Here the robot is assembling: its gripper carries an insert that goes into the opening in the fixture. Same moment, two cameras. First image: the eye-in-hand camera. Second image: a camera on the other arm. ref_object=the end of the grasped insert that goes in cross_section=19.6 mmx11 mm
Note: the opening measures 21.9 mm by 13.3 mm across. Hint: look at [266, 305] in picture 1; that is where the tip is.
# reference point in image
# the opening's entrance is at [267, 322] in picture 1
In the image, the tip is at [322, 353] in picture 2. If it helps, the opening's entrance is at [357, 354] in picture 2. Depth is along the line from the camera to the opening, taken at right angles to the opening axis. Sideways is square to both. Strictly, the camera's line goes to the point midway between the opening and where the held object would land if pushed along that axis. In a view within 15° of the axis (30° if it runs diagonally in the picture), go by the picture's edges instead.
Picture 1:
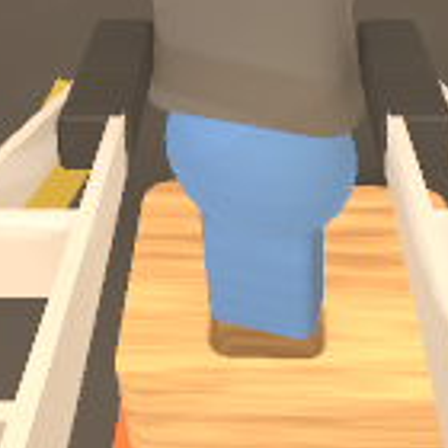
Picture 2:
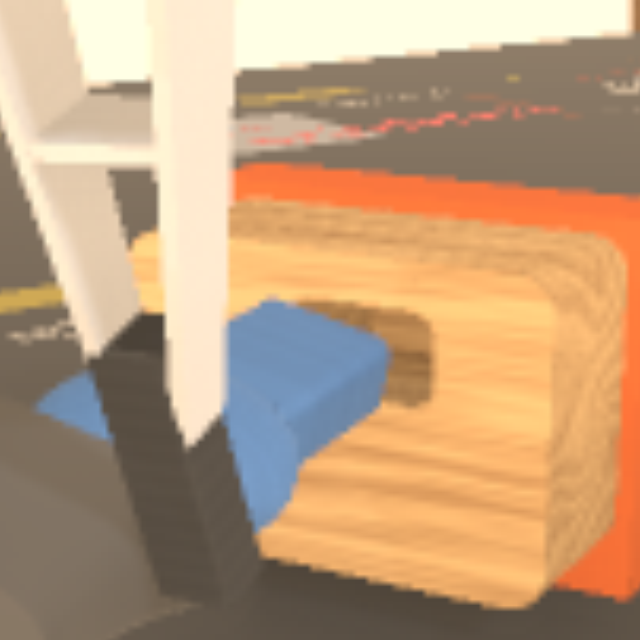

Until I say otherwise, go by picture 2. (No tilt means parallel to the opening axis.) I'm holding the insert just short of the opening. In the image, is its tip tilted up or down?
Up
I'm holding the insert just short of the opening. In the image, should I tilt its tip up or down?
Down
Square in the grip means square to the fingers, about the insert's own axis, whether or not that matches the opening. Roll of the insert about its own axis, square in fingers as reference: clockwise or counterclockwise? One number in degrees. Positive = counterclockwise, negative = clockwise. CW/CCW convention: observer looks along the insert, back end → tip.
-16
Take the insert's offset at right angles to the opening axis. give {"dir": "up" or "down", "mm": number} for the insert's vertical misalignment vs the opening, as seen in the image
{"dir": "up", "mm": 2}
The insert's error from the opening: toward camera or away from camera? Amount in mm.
Toward camera, 2 mm.
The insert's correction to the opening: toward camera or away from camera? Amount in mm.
Away from camera, 2 mm.
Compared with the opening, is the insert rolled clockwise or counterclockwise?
clockwise
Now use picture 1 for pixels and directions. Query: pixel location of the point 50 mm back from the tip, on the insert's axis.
[257, 104]
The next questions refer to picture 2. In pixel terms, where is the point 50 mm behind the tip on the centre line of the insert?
[106, 489]
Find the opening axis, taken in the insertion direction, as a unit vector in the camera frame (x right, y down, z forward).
[0.52, -0.28, 0.81]
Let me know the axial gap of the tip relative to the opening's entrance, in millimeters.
10 mm
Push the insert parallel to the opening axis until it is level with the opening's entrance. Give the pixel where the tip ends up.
[358, 335]
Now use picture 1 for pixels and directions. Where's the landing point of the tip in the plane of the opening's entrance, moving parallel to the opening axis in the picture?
[266, 335]
